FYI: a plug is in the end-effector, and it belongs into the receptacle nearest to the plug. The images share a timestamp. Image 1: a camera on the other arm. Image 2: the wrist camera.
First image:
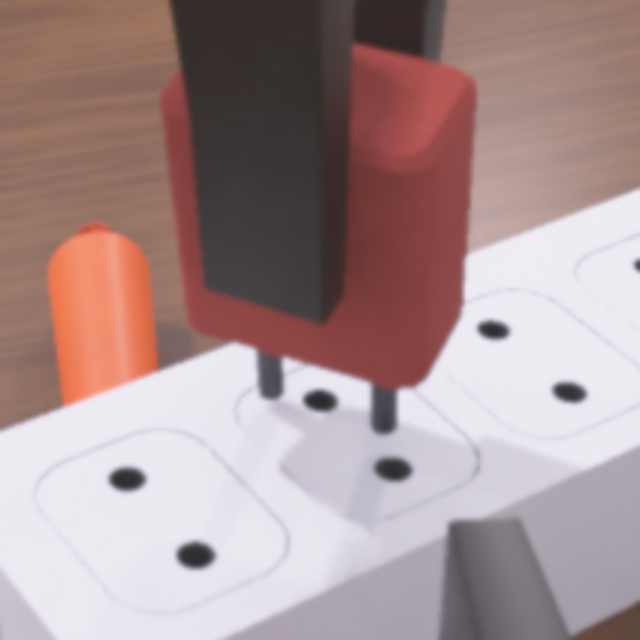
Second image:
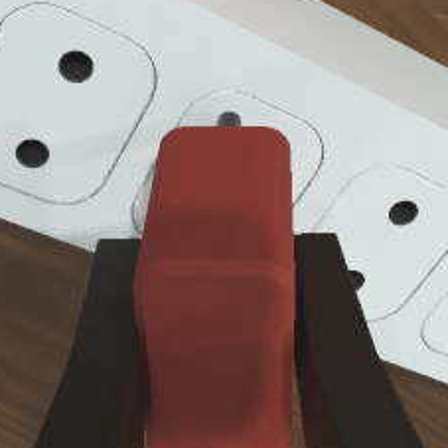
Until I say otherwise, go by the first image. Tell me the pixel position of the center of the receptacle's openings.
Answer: (356, 434)
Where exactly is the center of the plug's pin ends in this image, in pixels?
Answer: (327, 409)
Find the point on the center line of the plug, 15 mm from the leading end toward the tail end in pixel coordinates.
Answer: (325, 339)
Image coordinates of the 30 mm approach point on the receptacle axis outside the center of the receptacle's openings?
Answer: (374, 270)
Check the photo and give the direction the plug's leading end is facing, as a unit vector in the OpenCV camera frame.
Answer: [0.07, 0.59, 0.81]
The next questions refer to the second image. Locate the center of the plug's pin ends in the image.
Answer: (230, 167)
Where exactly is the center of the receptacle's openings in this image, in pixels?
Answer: (226, 184)
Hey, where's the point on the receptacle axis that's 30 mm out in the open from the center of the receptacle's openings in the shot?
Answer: (248, 280)
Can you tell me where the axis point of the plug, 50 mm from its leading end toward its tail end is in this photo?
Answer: (218, 337)
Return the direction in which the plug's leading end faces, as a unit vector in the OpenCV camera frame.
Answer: [0.04, -0.60, 0.80]
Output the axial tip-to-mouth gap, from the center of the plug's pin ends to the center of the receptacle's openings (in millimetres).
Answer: 2 mm
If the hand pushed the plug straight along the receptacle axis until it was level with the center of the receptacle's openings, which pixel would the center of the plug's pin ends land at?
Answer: (228, 160)
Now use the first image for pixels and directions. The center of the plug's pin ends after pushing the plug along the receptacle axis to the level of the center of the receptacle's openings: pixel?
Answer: (326, 422)
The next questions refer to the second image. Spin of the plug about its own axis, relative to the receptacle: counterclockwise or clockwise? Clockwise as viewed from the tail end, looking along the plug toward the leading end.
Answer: Counterclockwise
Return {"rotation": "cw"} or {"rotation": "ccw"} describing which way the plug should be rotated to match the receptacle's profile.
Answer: {"rotation": "cw"}
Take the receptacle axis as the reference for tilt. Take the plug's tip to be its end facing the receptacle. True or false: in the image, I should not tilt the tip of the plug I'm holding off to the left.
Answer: False
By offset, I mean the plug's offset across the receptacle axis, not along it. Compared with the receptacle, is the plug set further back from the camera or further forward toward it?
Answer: Further forward
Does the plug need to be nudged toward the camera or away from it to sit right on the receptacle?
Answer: Away from it
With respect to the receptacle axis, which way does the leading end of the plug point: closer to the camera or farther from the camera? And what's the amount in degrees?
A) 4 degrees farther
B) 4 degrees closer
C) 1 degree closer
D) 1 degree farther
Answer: A
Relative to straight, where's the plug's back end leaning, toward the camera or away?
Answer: It's leaning toward the camera.
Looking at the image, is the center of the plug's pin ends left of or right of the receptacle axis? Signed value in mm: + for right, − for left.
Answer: 1
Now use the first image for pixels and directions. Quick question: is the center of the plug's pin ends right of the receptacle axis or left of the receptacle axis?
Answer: Left
